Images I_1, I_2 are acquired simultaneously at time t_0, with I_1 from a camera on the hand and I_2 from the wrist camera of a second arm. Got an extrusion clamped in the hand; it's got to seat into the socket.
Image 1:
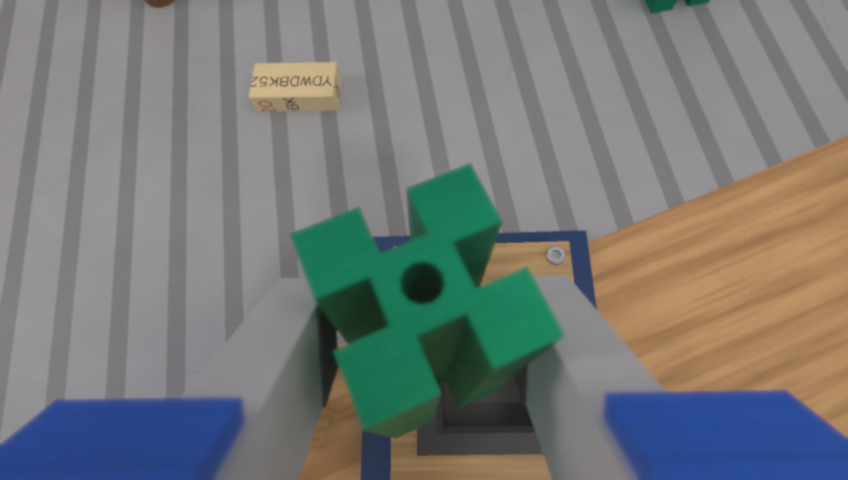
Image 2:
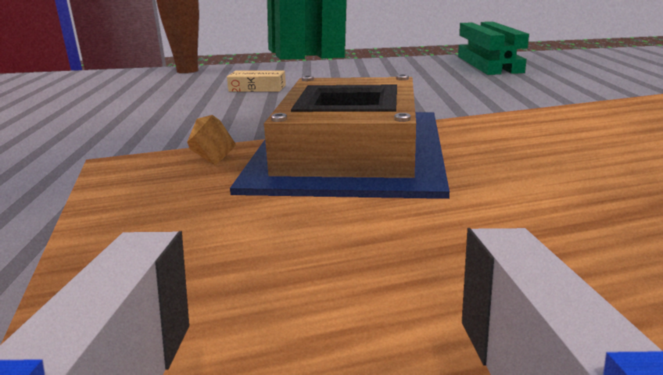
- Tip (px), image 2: [305, 53]
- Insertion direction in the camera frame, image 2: [0.04, 0.92, 0.40]
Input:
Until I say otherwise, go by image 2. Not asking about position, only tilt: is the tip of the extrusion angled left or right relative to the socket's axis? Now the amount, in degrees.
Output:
Left, 3°
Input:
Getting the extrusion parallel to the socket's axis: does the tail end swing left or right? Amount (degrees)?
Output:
Left, 3°
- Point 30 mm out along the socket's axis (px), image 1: [494, 365]
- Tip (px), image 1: [423, 365]
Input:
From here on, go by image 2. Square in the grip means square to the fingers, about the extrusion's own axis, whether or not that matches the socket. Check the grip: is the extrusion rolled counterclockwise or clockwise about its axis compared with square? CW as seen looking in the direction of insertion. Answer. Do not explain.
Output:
Counterclockwise
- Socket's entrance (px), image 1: [488, 376]
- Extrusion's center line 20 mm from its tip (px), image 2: [305, 9]
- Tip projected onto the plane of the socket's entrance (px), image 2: [307, 95]
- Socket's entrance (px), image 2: [347, 95]
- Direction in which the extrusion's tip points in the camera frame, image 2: [-0.02, 0.92, 0.39]
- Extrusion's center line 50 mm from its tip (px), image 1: [423, 329]
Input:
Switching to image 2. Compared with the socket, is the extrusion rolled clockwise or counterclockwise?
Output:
Counterclockwise
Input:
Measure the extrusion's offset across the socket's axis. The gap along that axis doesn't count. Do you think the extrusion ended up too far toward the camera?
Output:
No
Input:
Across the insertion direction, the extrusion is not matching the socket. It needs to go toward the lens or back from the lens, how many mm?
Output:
Toward the lens, 4.2 mm.
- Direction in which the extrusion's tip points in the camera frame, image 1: [-0.01, 0.38, 0.92]
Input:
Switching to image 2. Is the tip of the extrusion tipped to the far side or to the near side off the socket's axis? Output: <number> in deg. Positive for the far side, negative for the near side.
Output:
-1
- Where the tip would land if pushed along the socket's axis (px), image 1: [427, 373]
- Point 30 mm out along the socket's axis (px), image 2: [346, 31]
